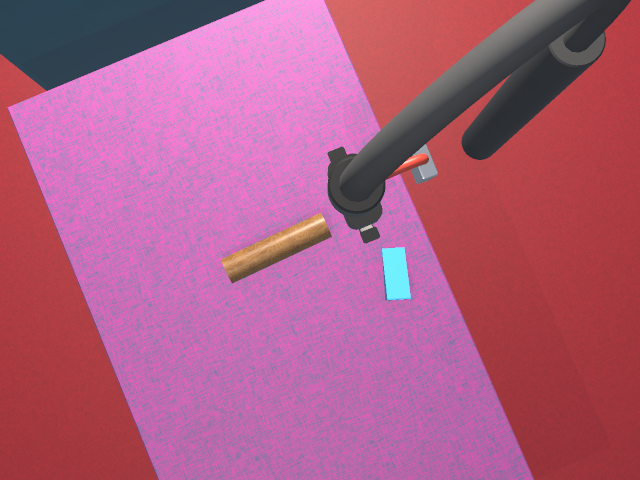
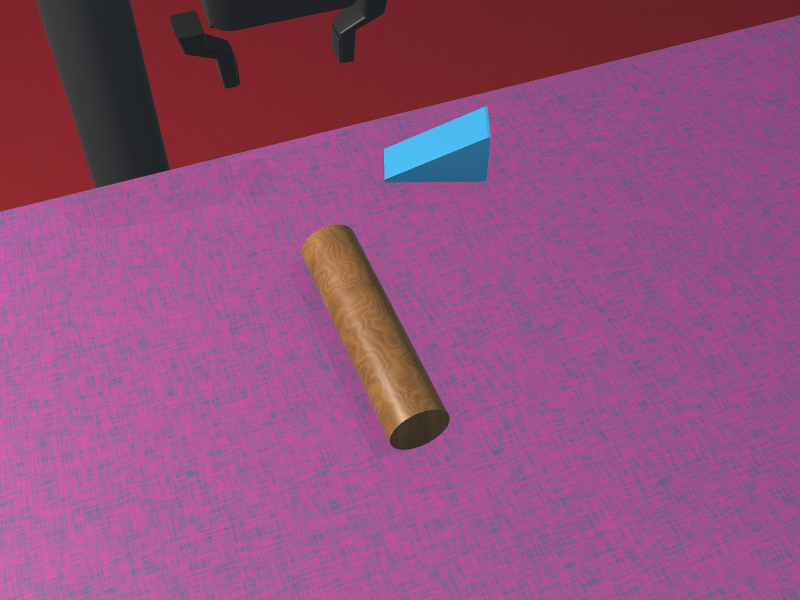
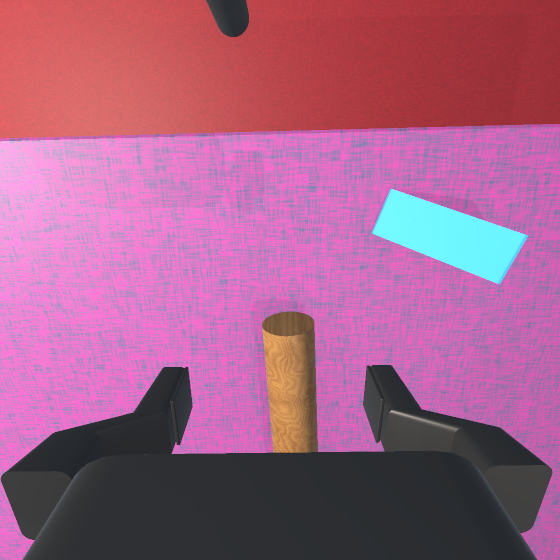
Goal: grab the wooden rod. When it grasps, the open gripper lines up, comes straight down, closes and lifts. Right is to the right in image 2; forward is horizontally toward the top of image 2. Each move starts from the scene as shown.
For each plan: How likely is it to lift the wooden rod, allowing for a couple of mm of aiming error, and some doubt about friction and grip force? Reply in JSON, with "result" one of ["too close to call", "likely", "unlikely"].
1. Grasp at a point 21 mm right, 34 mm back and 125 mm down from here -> {"result": "too close to call"}
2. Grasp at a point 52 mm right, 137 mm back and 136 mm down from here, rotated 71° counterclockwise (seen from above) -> {"result": "unlikely"}
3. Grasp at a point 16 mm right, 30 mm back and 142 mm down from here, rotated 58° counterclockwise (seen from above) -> {"result": "unlikely"}
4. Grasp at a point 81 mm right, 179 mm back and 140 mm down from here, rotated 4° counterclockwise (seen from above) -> {"result": "likely"}
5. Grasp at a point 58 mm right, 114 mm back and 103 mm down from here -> {"result": "unlikely"}
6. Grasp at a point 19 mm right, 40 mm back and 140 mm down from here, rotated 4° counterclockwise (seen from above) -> {"result": "likely"}
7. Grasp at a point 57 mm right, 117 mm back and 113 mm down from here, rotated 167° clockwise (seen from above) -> {"result": "unlikely"}
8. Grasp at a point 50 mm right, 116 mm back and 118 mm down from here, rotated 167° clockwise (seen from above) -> {"result": "unlikely"}
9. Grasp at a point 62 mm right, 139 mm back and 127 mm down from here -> {"result": "likely"}
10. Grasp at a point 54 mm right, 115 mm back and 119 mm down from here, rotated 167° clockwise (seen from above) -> {"result": "unlikely"}
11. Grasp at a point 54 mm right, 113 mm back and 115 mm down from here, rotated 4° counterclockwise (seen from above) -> {"result": "unlikely"}
